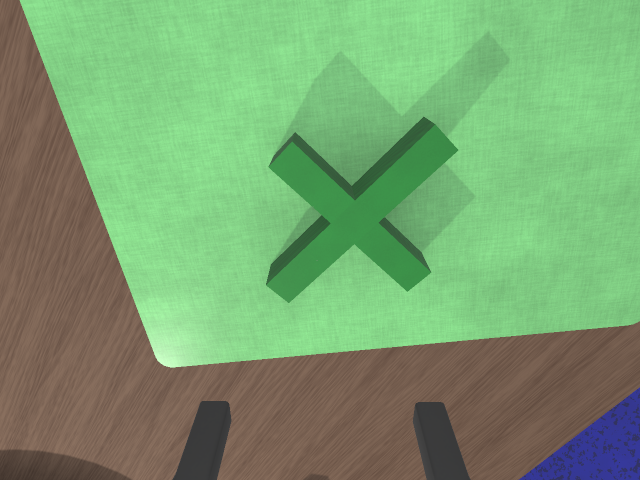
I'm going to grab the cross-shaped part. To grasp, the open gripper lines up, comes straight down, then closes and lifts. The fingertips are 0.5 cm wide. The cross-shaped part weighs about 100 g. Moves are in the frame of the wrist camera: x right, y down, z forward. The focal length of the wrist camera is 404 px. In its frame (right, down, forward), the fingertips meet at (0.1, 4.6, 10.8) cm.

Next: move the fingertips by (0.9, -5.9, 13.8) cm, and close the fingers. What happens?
A finger hits the cross-shaped part on the way in.

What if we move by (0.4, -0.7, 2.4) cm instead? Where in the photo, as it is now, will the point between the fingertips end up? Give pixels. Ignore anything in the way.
(332, 359)

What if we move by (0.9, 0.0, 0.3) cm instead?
(353, 406)

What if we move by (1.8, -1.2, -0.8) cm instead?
(394, 378)

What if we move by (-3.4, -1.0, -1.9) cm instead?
(171, 401)
